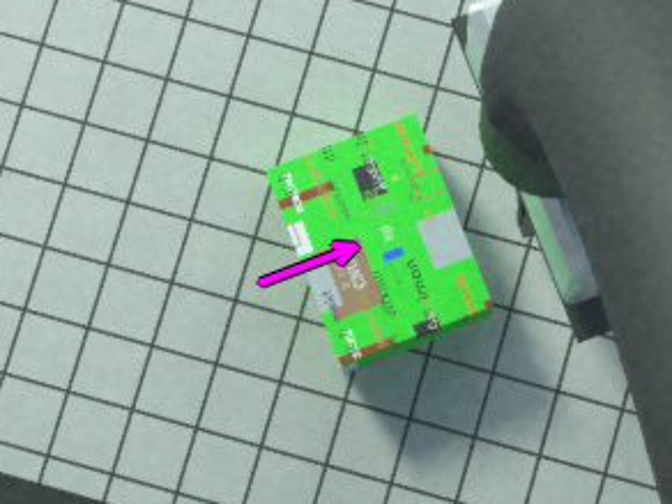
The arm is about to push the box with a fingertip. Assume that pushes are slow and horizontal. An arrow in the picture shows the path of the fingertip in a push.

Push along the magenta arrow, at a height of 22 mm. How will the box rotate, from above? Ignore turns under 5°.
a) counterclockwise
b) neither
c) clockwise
b
